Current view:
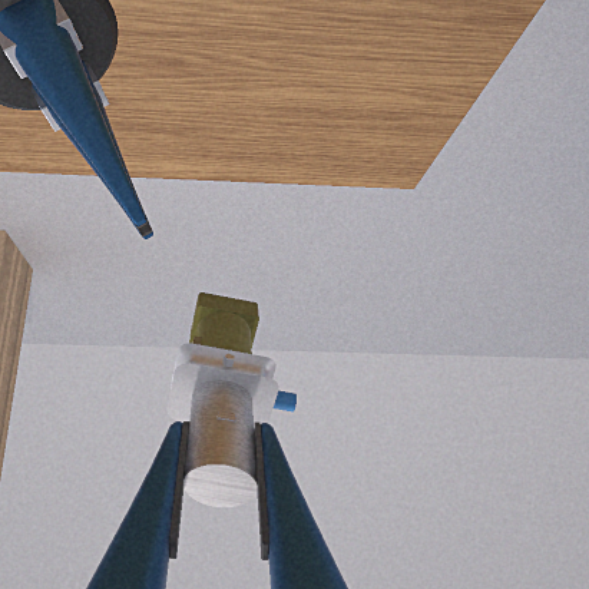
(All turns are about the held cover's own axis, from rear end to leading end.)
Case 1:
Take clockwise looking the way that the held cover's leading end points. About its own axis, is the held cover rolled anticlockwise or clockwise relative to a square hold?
Clockwise
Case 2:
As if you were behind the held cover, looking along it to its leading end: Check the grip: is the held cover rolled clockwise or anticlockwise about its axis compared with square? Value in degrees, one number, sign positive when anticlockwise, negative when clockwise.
-11
